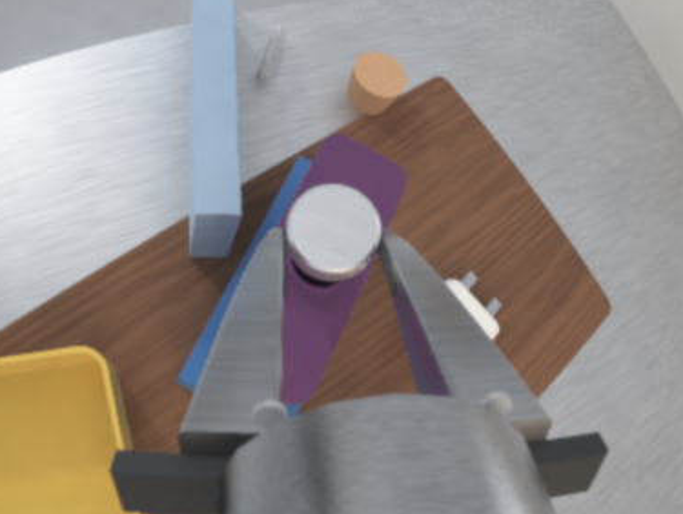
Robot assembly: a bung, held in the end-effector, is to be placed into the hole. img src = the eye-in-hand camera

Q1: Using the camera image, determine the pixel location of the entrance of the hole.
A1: (319, 259)
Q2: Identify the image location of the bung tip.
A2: (326, 255)
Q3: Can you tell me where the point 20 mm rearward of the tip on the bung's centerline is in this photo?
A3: (331, 238)
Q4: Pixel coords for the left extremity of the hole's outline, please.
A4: (291, 257)
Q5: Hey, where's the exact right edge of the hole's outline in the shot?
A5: (347, 260)
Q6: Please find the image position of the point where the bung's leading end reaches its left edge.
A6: (305, 255)
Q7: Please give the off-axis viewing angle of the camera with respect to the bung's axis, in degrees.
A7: 16.8
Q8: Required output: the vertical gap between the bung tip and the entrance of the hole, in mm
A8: 3.7
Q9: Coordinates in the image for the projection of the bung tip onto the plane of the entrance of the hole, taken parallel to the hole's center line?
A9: (324, 258)
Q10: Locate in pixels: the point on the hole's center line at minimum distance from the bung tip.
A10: (322, 256)
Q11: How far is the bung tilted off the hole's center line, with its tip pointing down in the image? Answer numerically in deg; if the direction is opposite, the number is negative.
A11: -0.8
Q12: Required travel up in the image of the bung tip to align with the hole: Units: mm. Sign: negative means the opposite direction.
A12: -0.4
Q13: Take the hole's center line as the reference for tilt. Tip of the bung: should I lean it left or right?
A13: Left.
